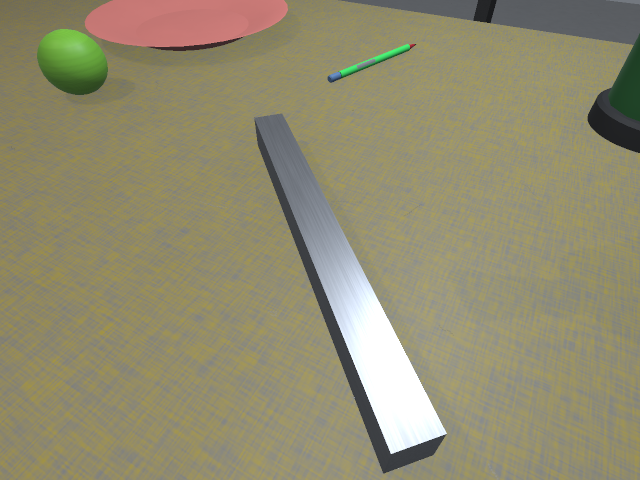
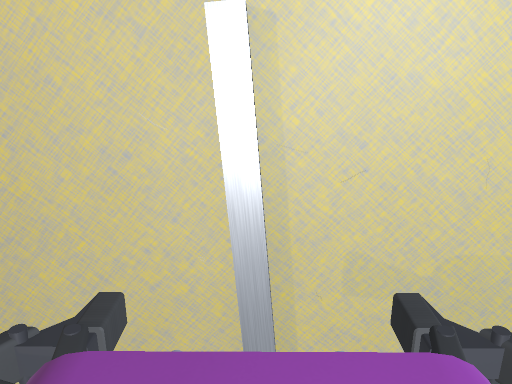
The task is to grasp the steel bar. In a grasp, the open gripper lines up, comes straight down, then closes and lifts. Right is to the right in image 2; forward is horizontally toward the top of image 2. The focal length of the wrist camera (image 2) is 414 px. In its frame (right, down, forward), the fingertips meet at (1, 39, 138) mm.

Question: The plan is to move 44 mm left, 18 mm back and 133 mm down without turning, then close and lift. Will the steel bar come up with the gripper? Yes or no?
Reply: No

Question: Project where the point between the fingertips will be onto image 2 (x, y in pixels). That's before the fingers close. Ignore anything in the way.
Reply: (191, 216)

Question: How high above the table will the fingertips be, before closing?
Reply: 16 mm

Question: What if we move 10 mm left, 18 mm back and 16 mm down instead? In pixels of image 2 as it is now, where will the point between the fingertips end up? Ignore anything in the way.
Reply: (231, 325)

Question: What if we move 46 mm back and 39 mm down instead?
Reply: (258, 348)
